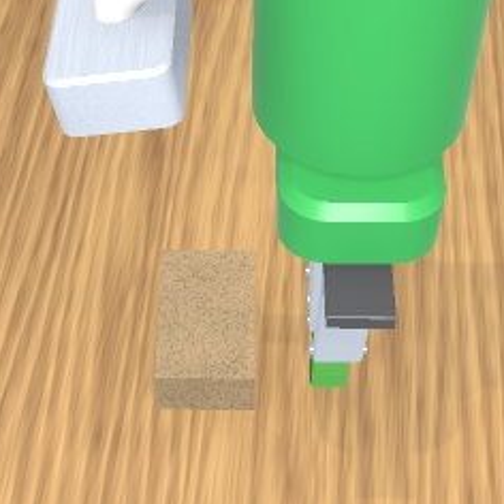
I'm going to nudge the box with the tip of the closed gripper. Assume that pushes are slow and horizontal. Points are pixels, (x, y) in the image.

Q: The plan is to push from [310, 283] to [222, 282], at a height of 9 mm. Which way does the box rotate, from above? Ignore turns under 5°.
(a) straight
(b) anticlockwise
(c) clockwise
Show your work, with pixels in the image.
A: In the image, it goes mostly left.
The center of mass is at [207, 328].
The push's line passes above the center of mass.
Pushing left, above the center of mass, turns it counterclockwise.
Answer: b
